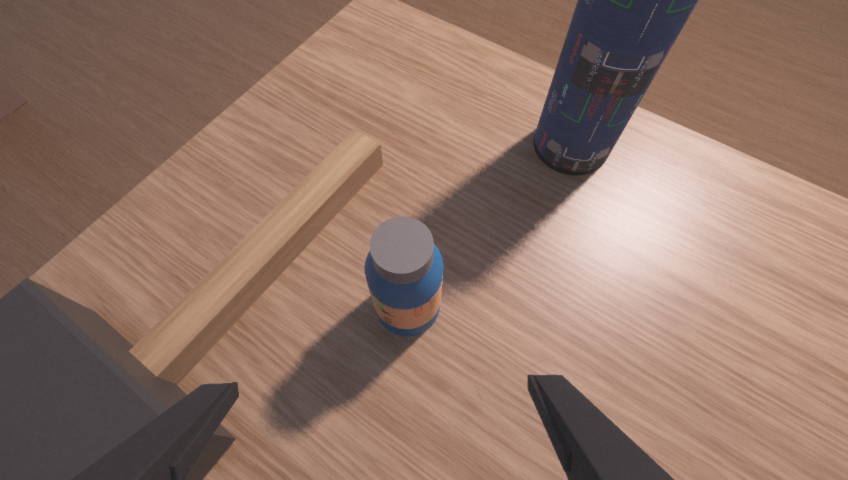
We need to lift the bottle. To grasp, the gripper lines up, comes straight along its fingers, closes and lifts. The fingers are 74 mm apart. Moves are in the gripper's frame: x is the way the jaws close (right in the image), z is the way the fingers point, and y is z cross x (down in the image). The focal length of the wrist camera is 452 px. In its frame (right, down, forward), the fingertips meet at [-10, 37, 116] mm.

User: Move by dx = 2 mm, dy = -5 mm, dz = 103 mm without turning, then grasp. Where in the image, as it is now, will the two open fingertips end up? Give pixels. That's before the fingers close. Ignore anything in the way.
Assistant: [324, 263] and [480, 259]

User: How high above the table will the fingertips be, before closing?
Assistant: 59 mm

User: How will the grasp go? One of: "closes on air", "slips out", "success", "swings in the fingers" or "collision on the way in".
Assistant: success

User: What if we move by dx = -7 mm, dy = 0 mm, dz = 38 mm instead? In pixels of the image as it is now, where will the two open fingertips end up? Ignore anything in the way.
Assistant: [262, 328] and [480, 323]

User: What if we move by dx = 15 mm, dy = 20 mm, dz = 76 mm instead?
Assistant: [346, 335] and [518, 331]

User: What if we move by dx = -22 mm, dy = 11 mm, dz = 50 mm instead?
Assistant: [235, 346] and [436, 341]

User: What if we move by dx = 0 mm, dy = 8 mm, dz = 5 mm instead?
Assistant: [249, 404] and [521, 397]

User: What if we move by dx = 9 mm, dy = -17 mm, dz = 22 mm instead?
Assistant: [292, 297] and [542, 290]

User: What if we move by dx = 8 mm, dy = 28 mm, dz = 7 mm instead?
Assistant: [286, 461] and [545, 454]
